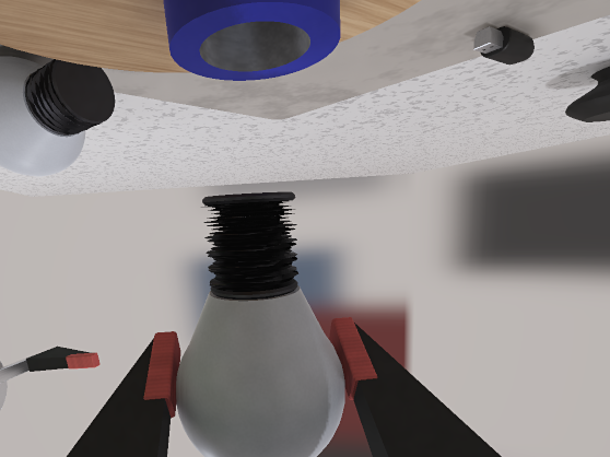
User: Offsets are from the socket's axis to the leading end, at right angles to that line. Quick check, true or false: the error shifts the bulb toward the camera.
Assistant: False
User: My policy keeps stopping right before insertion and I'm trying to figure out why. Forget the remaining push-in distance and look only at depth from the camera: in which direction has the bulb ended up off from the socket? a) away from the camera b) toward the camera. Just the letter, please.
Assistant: a
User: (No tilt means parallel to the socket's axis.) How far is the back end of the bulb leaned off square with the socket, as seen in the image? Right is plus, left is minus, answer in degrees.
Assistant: -1.6°
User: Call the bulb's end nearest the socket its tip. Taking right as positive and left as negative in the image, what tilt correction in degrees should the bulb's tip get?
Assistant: -1.6°
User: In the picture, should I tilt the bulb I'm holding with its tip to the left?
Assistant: Yes
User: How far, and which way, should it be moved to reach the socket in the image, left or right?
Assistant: 4.7 mm right
